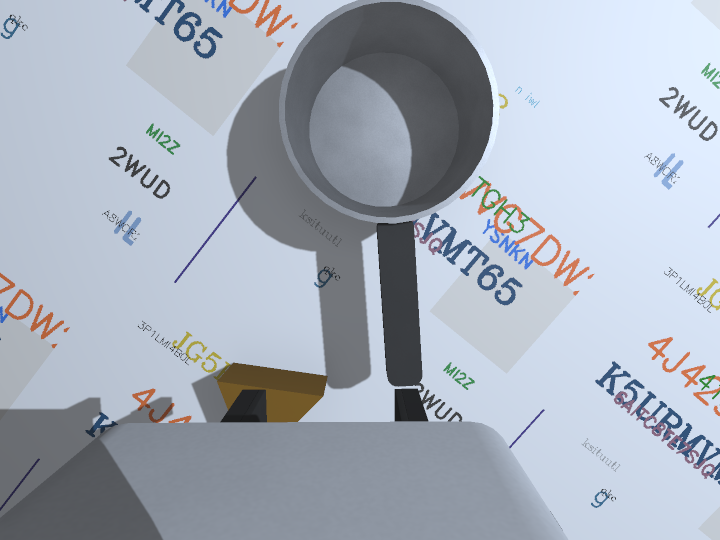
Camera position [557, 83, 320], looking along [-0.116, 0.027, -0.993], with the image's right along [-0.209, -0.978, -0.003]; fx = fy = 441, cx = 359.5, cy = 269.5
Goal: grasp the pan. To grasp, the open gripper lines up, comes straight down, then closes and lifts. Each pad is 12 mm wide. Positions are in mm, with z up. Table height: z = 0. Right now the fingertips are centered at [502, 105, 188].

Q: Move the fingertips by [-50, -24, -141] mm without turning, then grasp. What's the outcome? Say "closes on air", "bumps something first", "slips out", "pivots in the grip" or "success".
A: pivots in the grip

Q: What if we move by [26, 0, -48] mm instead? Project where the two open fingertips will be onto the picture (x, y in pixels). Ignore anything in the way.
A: [276, 299] and [373, 298]

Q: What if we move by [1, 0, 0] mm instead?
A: [266, 404] and [393, 403]
